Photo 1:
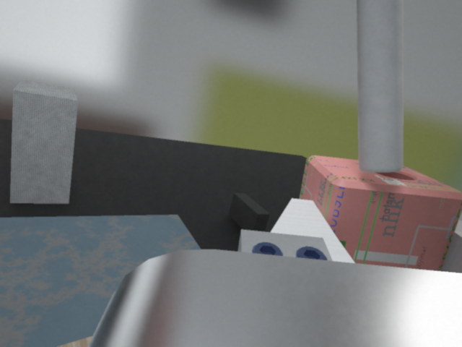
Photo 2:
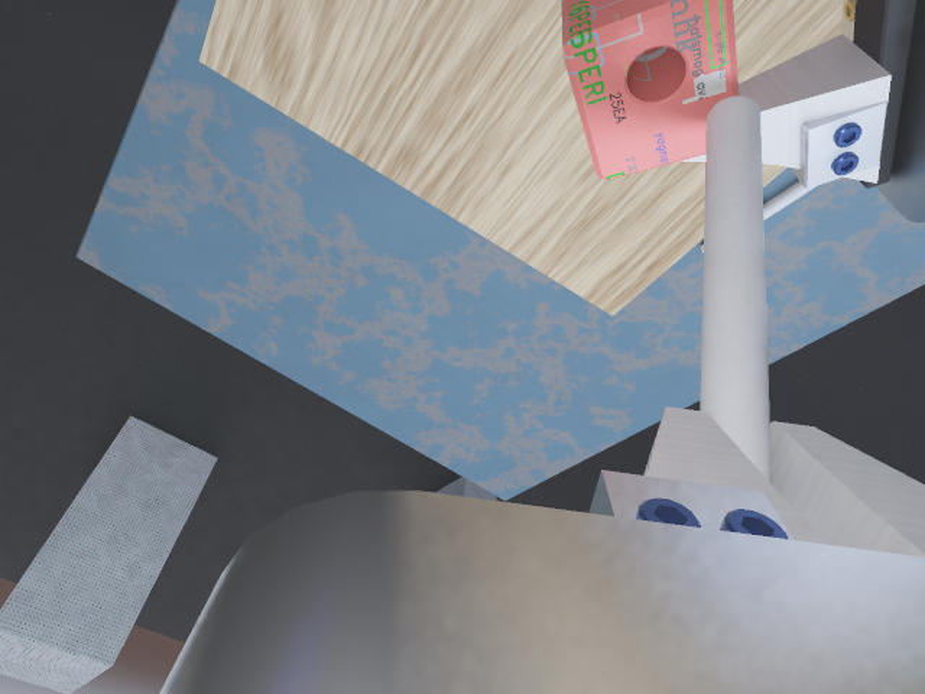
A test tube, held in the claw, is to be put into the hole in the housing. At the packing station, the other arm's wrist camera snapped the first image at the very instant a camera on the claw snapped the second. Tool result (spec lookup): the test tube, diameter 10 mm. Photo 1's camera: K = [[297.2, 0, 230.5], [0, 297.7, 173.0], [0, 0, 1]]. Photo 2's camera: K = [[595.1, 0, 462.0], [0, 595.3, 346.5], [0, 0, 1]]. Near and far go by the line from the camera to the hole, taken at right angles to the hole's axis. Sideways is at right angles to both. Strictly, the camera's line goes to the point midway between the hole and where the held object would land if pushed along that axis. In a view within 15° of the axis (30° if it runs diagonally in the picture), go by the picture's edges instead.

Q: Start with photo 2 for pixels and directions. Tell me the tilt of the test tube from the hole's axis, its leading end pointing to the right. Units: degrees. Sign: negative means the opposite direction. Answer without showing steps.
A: 11
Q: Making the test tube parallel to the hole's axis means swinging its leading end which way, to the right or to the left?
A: left
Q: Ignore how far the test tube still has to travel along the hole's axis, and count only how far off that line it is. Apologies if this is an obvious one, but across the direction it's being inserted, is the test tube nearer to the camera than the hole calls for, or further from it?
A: further
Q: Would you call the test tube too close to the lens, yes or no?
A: No
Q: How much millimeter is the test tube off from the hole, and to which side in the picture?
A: 11.6 mm to the right
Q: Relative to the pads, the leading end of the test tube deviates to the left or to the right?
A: right
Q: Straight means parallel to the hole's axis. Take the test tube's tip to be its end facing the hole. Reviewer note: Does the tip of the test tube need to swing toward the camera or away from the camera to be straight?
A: The tip needs to swing 8° away from the camera.
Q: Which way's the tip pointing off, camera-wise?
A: Toward the camera.
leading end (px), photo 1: (380, 170)
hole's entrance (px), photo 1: (393, 173)
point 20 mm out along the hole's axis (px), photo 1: (411, 105)
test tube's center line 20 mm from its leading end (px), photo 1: (379, 89)
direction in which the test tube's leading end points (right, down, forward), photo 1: [0.06, 0.99, 0.10]
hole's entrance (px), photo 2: (656, 76)
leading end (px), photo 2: (733, 114)
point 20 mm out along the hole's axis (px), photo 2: (668, 131)
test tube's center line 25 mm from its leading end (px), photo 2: (733, 210)
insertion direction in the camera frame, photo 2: [0.09, -0.78, 0.62]
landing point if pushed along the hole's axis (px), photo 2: (730, 105)
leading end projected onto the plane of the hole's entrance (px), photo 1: (376, 183)
